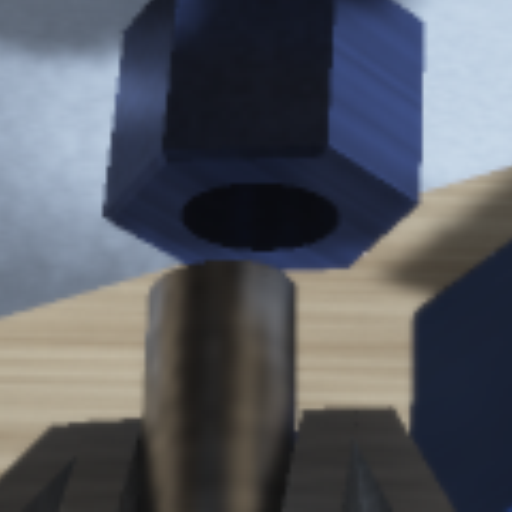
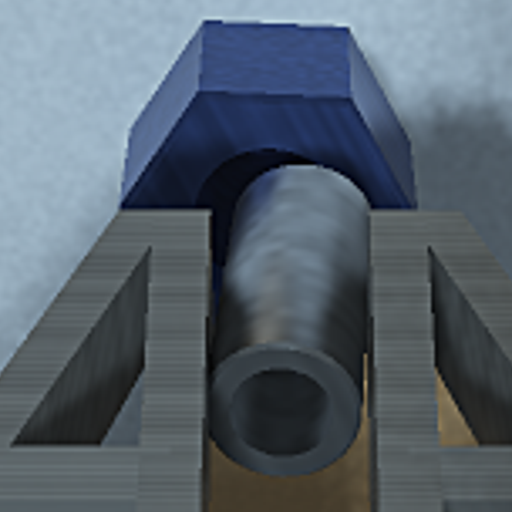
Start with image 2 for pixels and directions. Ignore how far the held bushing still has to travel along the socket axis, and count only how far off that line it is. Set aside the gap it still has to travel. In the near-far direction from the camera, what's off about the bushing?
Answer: It's too near the camera.
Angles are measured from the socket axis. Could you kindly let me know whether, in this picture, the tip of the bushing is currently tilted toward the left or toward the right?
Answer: The tip is tilted toward the right.
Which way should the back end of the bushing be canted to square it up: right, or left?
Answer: It should be canted right.
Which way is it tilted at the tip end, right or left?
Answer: right
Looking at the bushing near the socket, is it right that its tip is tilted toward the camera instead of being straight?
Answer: Yes
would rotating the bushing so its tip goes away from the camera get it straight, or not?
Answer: yes
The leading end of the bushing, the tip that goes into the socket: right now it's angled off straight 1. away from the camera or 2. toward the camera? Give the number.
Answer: 2
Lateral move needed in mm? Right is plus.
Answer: -1.8 mm
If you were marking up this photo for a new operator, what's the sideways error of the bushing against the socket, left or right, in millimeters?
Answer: Right, 1.8 mm
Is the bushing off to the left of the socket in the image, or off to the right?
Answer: It's off to the right.
